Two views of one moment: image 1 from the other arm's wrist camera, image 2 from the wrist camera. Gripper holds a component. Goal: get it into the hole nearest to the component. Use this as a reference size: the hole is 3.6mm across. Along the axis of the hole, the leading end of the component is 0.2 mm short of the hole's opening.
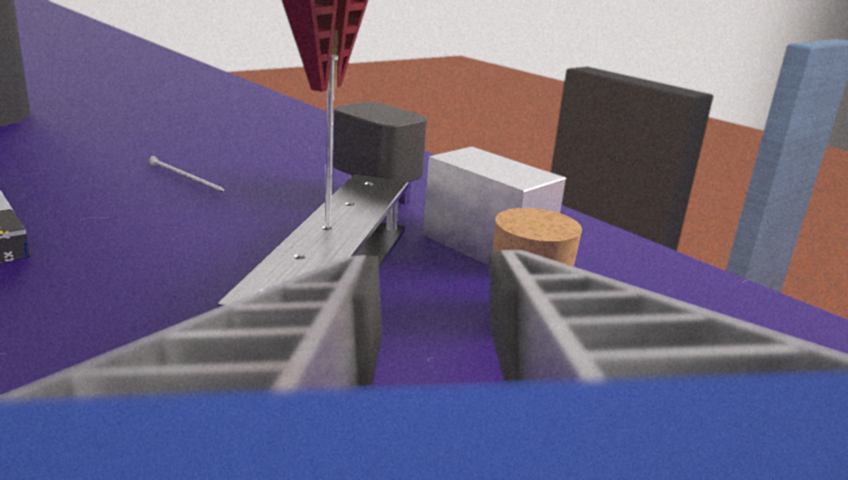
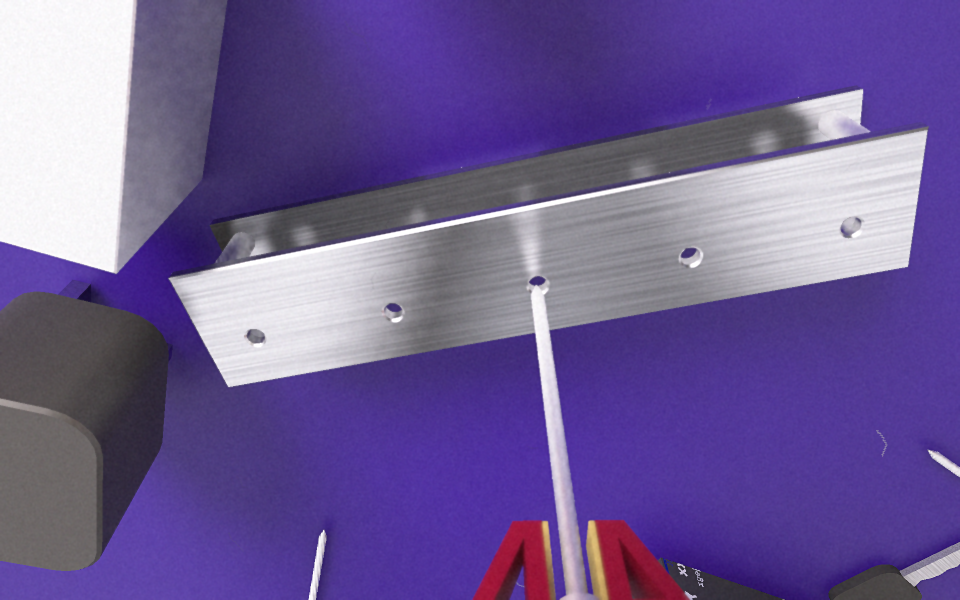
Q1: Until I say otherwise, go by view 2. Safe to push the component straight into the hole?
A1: Yes. It's lined up and straight, so guide it straight in.
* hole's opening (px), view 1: (327, 228)
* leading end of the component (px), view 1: (327, 227)
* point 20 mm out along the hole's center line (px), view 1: (327, 179)
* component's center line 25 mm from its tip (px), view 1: (328, 166)
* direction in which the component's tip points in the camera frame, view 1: [-0.07, 0.91, 0.40]
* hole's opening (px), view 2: (538, 285)
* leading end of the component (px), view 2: (536, 285)
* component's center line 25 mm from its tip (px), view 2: (547, 369)
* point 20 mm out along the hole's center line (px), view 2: (547, 349)
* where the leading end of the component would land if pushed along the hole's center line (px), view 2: (536, 285)
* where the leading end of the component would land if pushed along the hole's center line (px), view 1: (327, 228)
